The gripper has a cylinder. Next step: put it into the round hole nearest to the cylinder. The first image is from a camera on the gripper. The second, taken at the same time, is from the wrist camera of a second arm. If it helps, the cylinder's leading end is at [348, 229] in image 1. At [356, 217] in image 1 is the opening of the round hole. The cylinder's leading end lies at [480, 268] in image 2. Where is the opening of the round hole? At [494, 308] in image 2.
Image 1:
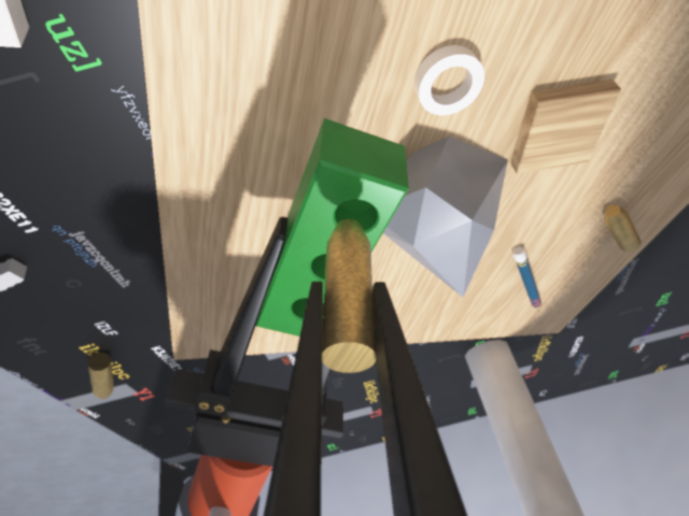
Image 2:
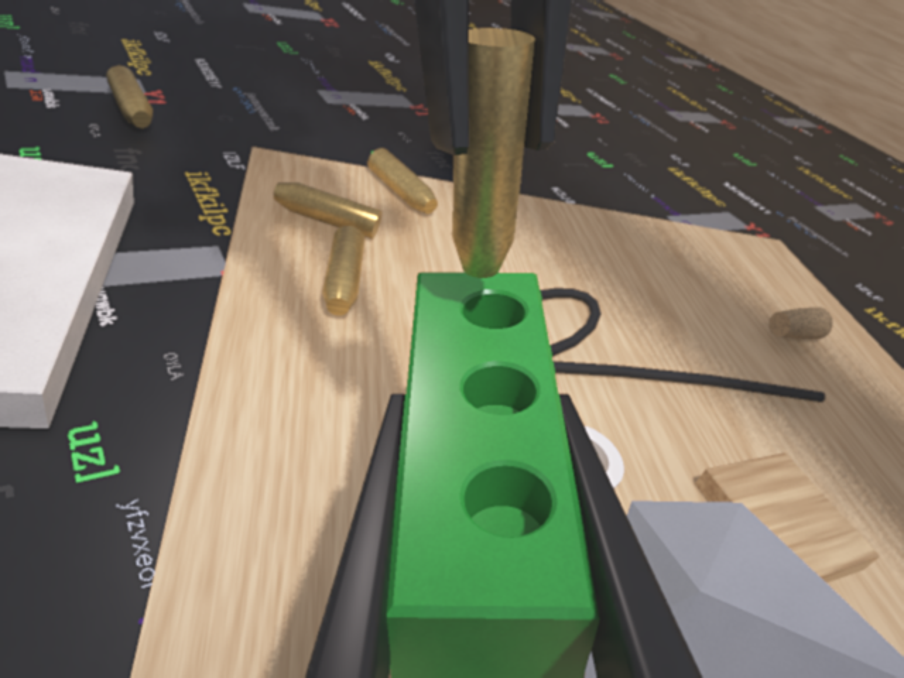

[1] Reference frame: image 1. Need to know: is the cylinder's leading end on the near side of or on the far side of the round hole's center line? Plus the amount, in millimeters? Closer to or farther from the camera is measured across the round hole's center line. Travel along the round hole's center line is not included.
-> near side, 4 mm

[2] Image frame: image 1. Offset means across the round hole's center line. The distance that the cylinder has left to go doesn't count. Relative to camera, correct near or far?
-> Far

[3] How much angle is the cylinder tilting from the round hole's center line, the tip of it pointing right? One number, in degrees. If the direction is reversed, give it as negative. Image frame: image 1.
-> -1

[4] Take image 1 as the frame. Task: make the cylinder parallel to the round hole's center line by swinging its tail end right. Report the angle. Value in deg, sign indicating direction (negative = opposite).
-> -1
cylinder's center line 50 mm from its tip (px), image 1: [348, 344]
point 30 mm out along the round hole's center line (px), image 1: [354, 275]
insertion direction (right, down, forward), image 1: [0.03, -0.71, 0.70]
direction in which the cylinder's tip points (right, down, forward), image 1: [0.01, -0.71, 0.70]
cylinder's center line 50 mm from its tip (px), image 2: [494, 61]
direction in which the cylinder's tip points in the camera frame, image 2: [-0.03, 0.80, 0.61]
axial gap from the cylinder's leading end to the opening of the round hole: 11 mm
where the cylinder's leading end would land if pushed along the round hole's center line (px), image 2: [479, 302]
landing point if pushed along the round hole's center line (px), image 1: [349, 210]
